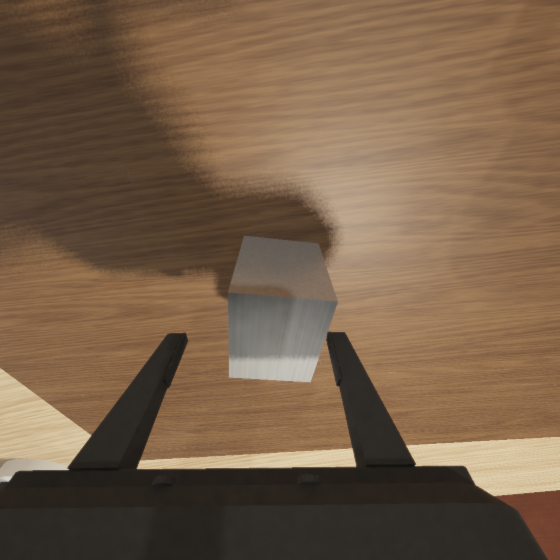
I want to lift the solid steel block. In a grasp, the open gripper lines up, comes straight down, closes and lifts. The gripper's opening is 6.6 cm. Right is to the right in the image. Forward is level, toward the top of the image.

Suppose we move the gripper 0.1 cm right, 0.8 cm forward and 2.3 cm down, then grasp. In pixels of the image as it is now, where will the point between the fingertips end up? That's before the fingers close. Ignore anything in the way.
(261, 291)

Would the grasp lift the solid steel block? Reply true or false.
true

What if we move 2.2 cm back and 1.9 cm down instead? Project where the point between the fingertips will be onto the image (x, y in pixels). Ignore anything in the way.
(261, 336)

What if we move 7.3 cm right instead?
(410, 334)

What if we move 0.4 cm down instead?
(257, 328)

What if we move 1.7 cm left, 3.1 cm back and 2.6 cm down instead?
(235, 337)

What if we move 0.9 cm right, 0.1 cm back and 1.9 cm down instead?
(276, 310)
